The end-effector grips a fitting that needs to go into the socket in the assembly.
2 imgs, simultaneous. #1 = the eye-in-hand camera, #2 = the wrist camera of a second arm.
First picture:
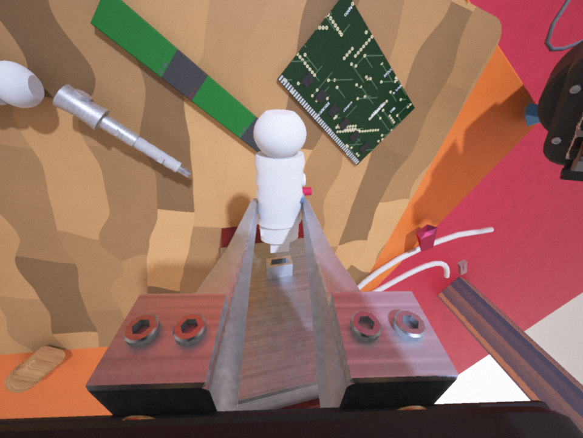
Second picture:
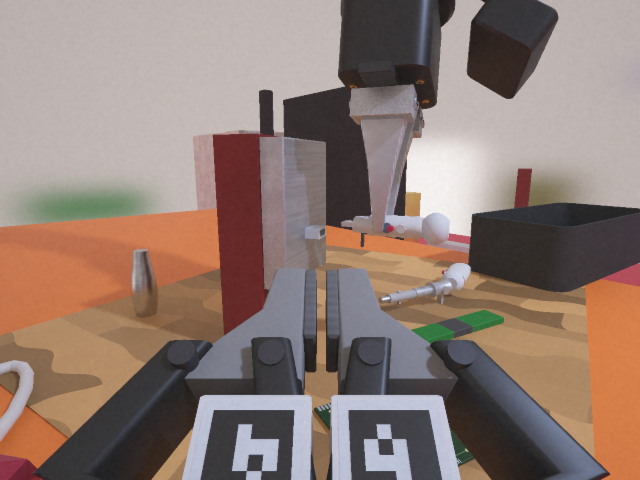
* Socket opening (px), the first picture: (279, 261)
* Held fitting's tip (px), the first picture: (279, 250)
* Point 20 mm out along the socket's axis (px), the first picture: (279, 234)
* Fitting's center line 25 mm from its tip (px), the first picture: (279, 210)
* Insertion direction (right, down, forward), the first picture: [-0.03, 0.83, 0.56]
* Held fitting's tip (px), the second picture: (343, 223)
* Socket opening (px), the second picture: (322, 232)
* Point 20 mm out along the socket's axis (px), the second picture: (350, 234)
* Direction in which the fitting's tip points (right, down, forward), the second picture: [-0.94, -0.07, 0.35]
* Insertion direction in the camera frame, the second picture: [-0.94, -0.07, 0.35]
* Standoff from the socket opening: 15 mm
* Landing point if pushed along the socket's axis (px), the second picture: (323, 222)
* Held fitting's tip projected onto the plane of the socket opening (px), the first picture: (279, 269)
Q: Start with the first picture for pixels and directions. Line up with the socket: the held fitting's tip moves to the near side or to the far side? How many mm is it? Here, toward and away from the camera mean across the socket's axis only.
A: 7 mm to the far side
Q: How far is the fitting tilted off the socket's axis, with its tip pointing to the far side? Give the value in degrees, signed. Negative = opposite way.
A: 0
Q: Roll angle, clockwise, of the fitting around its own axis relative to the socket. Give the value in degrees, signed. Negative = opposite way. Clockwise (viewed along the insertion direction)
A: +2
